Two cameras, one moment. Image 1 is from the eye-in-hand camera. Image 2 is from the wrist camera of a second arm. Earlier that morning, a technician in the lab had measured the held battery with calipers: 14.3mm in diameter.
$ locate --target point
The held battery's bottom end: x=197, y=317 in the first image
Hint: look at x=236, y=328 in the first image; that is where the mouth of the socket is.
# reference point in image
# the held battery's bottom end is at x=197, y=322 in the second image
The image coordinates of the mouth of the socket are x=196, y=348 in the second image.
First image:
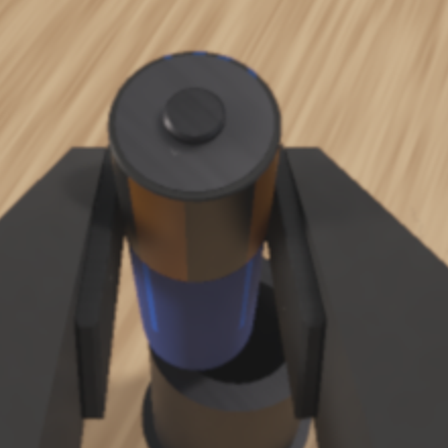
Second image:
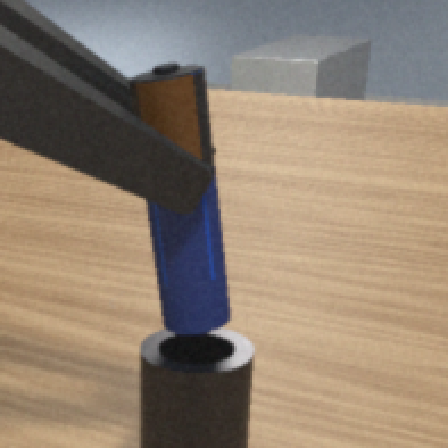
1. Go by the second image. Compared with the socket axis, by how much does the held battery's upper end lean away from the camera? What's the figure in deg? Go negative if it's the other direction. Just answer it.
1
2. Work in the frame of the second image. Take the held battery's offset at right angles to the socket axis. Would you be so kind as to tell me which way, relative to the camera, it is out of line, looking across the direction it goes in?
Away from the camera
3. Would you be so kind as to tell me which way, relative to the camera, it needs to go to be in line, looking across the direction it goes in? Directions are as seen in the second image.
Toward the camera
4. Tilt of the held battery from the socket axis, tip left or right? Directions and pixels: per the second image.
Right
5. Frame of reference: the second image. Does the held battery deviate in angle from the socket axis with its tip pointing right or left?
Right
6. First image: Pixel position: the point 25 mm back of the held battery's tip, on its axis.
x=196, y=242
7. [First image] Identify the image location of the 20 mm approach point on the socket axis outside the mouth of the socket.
x=244, y=251
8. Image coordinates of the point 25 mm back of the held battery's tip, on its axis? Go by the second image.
x=182, y=205
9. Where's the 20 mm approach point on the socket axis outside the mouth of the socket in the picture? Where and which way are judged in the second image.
x=199, y=255
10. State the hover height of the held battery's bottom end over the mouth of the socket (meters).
0.0035
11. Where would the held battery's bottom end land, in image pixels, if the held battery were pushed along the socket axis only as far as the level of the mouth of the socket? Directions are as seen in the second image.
x=196, y=337
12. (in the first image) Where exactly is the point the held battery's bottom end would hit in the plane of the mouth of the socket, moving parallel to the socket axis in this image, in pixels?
x=196, y=329
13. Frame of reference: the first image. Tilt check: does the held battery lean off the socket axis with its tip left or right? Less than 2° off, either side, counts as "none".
none
